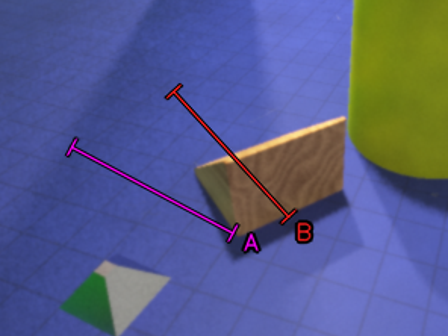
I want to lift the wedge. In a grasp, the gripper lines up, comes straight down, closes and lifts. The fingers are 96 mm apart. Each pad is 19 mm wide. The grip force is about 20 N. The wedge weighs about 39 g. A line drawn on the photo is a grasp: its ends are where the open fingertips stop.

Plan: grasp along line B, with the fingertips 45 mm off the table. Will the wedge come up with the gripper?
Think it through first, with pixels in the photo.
Open fingertips: (173, 91) and (288, 216)
Way in: clear.
Between the pads: nothing. They close 4 mm short of it.
Answer: No
